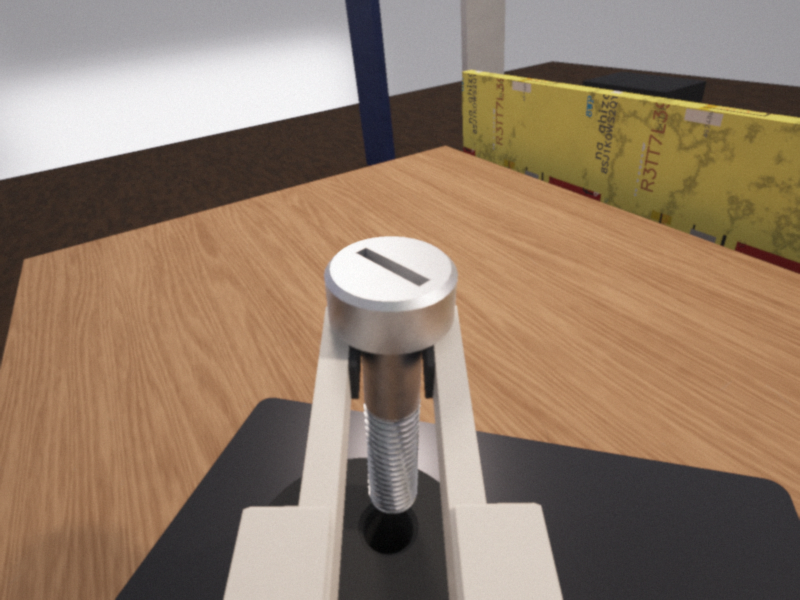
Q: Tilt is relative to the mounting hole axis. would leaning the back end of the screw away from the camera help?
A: no
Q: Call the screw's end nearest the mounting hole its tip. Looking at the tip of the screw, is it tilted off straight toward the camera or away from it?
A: Toward
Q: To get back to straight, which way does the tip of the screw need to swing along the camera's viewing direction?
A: Away from the camera
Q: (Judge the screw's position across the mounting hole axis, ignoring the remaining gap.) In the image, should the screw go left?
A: Yes
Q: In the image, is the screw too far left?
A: No
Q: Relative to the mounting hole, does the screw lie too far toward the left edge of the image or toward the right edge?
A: It lies too far toward the right edge.
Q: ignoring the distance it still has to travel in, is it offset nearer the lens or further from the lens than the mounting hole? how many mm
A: further from the lens, 7.2 mm
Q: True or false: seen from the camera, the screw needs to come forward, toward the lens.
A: True
